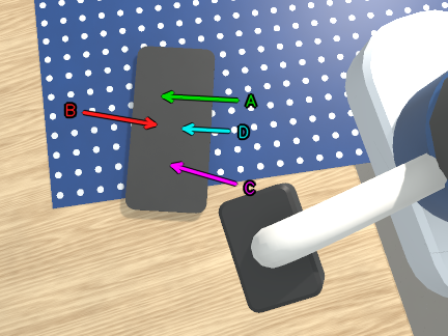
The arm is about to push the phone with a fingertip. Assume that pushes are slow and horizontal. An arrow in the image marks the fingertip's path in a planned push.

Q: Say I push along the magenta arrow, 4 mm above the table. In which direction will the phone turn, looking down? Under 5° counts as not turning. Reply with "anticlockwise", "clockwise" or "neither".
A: clockwise
